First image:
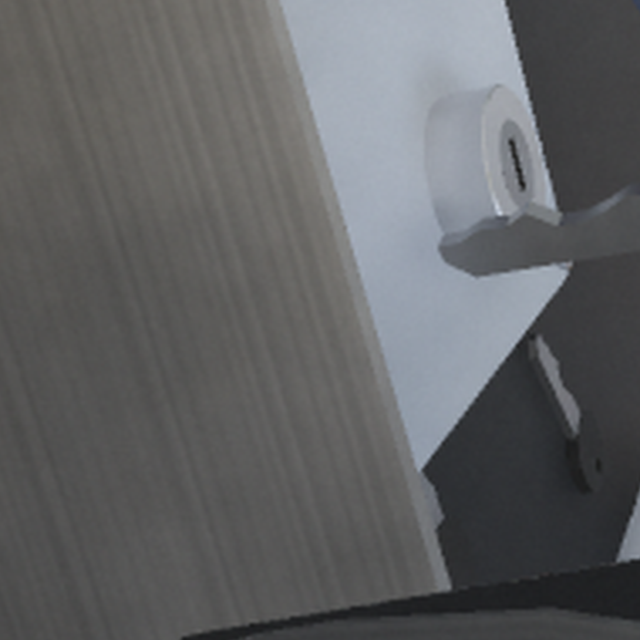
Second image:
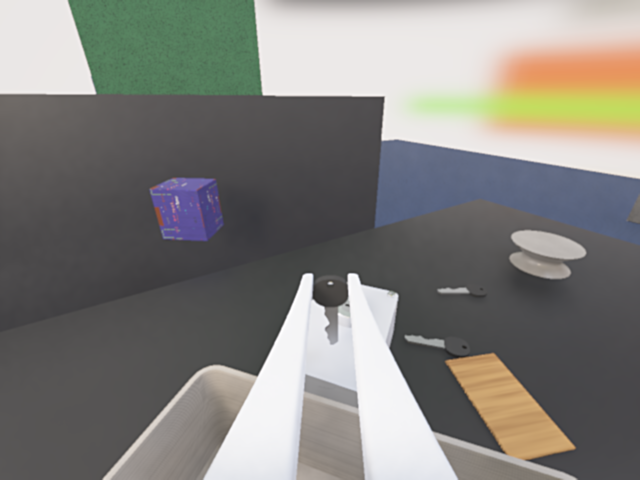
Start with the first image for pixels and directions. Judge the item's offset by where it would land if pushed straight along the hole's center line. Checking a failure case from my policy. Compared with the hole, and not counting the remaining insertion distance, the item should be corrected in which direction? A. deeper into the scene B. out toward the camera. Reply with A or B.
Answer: A

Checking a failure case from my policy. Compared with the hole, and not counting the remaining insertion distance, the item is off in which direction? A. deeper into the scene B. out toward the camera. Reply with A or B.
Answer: B

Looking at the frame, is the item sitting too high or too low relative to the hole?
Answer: Too low

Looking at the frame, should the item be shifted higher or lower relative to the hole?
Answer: Higher

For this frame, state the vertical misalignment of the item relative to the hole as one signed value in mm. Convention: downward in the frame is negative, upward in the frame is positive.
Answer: -9 mm

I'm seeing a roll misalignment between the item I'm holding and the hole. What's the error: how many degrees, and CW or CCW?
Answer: 21° CCW

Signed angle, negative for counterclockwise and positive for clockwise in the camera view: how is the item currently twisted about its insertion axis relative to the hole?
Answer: -21°

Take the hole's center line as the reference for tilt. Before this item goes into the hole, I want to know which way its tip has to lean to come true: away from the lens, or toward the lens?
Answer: Toward the lens
